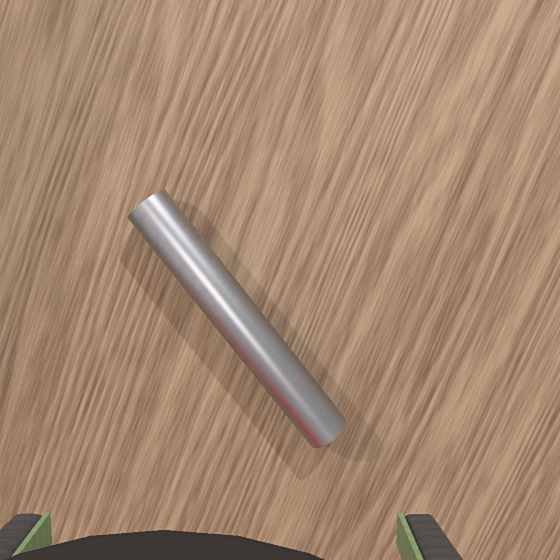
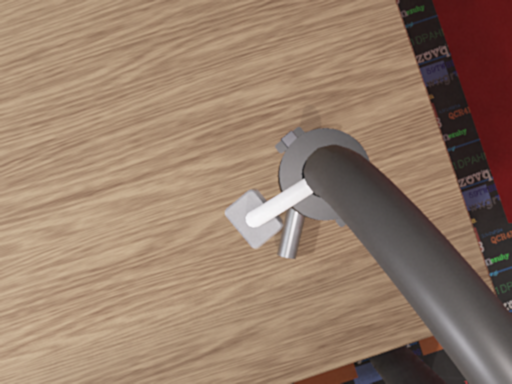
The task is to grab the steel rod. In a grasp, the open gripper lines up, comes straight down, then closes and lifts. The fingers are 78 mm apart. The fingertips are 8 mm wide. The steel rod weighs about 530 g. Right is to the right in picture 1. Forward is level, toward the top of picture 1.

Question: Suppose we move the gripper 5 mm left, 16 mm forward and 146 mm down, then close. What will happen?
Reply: It slips out of the fingers as they lift.
